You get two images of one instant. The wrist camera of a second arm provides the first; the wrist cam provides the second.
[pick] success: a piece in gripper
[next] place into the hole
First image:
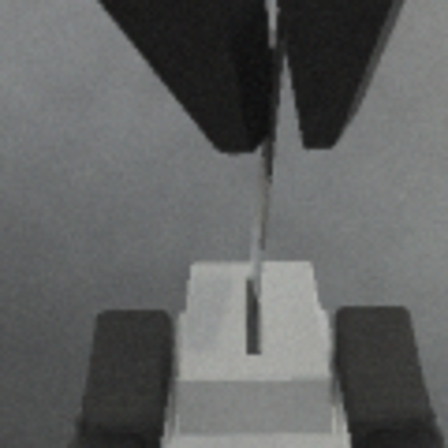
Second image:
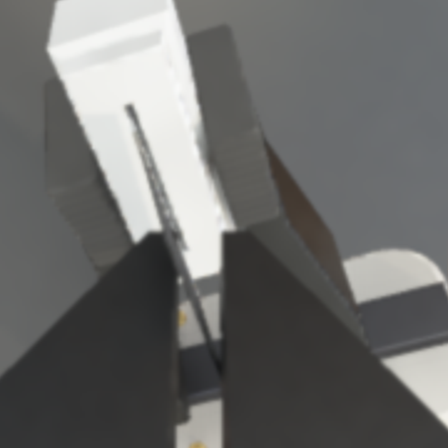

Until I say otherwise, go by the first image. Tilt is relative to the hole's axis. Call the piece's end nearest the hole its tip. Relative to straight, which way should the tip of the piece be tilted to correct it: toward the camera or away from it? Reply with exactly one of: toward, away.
away
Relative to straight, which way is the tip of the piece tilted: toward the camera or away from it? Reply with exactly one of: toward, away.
toward
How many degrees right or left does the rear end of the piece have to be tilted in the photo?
8° left.
